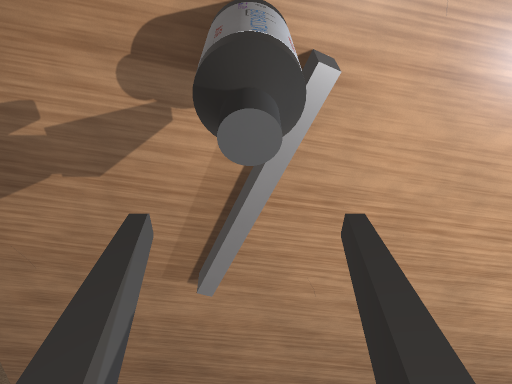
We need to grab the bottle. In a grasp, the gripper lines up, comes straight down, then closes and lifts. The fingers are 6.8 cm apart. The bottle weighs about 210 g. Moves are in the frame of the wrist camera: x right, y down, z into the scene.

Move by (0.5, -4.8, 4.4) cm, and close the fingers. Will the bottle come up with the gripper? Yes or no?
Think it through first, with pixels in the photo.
Open fingertips: (189, 113) and (332, 114)
Their height above the table: 11.6 cm
Way in: clear.
The fingers overlap it by 2.3 cm from their tips.
Width at the pads: 2.8 cm
Once gripped, the pads press on it head-on.
Weight: about 210 g
Center of mass: (249, 70), 0.1 cm horizontally from the middle of where it's gripped
The pads can hold that.
Answer: Yes

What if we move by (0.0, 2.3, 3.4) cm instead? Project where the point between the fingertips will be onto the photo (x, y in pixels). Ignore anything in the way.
(249, 267)

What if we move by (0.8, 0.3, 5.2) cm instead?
(265, 219)
